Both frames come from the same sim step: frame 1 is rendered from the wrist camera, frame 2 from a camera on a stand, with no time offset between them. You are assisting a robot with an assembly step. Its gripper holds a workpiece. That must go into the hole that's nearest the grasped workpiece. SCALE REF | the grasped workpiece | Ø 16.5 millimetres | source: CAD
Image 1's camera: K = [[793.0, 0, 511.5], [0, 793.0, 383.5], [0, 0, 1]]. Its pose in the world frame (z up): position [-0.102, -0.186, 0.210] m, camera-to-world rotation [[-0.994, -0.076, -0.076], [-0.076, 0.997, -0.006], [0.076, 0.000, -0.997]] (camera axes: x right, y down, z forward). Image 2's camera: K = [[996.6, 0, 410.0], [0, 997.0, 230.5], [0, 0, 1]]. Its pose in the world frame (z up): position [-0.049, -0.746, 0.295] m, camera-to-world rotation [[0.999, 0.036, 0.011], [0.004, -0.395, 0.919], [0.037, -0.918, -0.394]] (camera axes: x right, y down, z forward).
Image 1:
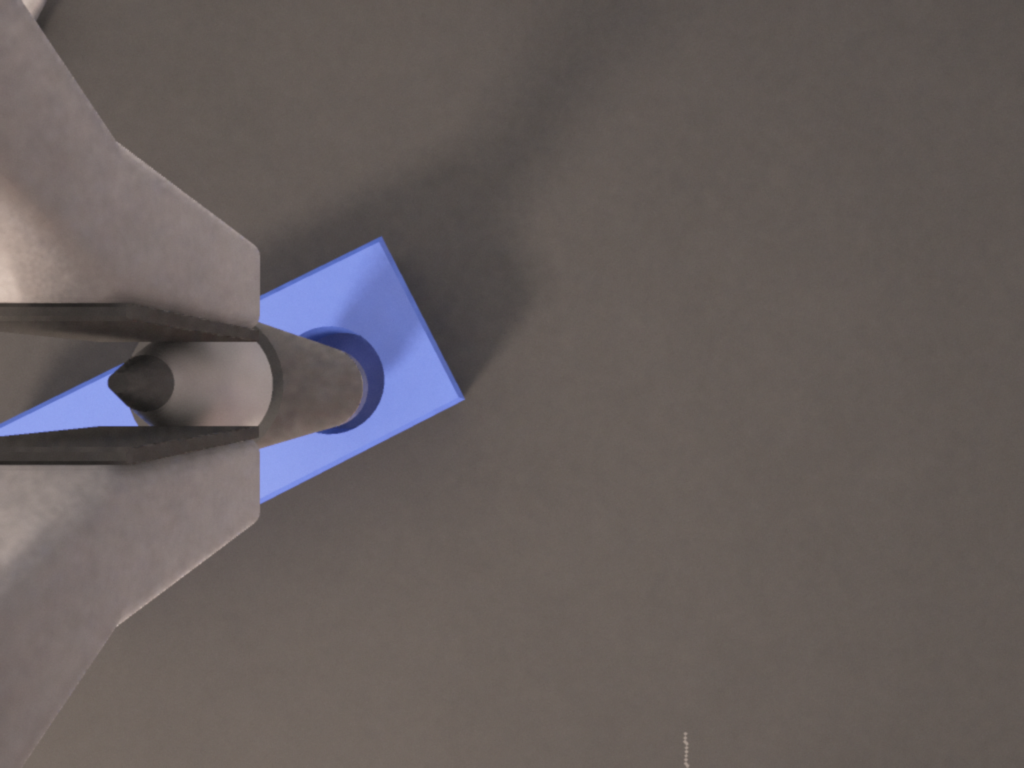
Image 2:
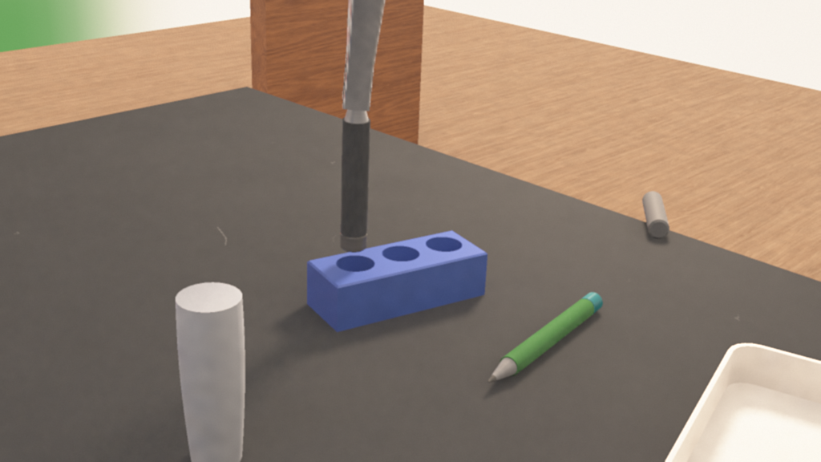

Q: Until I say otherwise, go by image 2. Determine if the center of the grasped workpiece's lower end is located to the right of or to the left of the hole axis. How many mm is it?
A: 1.4 mm left

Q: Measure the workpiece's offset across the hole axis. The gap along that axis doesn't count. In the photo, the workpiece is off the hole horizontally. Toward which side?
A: The left side

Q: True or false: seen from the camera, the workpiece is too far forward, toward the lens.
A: False

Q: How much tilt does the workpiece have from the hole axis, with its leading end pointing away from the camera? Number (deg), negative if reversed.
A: 0
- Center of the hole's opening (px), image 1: (329, 380)
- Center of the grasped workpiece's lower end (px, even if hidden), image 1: (329, 387)
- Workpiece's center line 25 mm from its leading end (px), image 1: (306, 387)
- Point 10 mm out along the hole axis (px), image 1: (322, 380)
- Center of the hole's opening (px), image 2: (355, 263)
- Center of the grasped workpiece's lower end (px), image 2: (353, 247)
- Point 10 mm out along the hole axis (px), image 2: (355, 248)
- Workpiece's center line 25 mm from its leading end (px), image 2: (354, 210)
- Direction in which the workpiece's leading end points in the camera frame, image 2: [-0.04, 0.91, 0.40]
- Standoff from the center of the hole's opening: 10.1 mm
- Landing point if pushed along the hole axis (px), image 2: (353, 262)
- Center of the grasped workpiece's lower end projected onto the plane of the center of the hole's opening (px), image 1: (335, 387)

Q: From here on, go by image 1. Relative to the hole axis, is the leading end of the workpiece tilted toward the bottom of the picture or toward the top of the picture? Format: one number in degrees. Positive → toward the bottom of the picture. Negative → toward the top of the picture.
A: 0

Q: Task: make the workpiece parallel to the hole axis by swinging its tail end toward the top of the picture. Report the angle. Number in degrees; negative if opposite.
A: 0
